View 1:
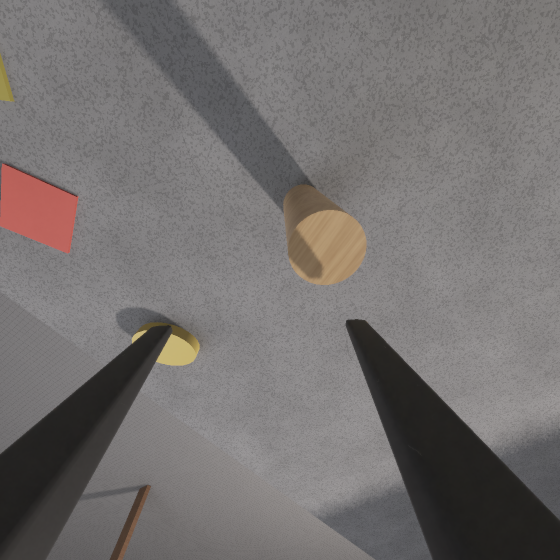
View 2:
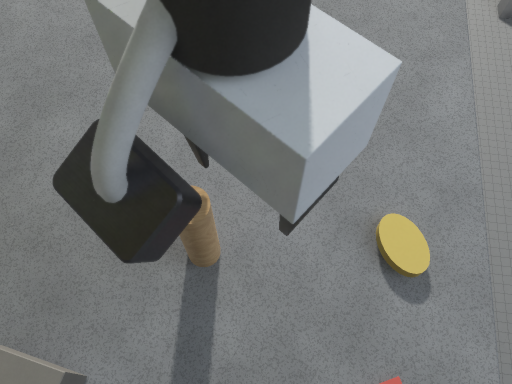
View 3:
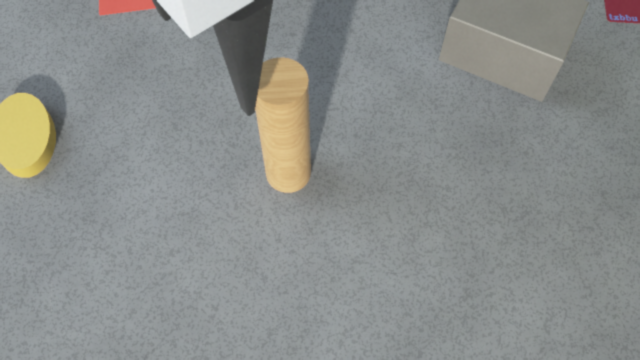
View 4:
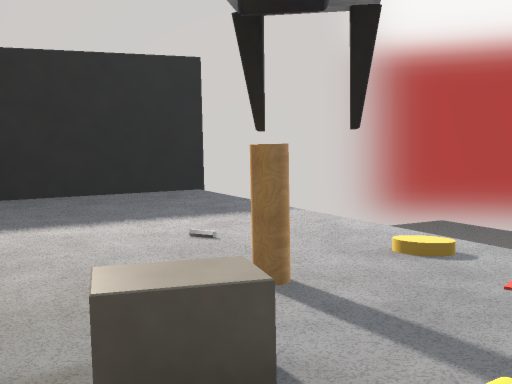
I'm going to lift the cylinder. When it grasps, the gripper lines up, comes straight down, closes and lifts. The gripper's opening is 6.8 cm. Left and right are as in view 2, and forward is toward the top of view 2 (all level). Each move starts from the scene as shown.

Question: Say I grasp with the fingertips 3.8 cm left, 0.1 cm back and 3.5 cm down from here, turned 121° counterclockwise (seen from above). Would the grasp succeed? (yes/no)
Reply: yes

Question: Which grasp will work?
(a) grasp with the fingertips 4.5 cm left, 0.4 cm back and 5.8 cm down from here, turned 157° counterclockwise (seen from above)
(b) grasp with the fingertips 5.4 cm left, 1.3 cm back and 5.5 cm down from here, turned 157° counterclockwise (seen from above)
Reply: (a)

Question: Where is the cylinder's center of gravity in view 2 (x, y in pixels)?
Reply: (197, 231)

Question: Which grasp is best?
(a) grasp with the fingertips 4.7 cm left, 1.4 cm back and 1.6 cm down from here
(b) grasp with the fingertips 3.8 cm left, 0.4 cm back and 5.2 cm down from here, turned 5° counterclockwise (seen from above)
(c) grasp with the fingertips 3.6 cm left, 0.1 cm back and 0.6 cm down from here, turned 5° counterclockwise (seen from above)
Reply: (b)

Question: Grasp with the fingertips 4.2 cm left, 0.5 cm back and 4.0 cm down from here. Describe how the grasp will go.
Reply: It's held firmly, and lifts cleanly.

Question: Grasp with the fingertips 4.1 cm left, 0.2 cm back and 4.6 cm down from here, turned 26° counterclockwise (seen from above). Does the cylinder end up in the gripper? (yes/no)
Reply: yes

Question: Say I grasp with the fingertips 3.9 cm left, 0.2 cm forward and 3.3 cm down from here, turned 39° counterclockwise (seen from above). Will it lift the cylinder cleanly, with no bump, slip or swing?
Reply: Yes

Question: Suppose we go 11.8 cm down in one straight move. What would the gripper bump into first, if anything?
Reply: The cylinder
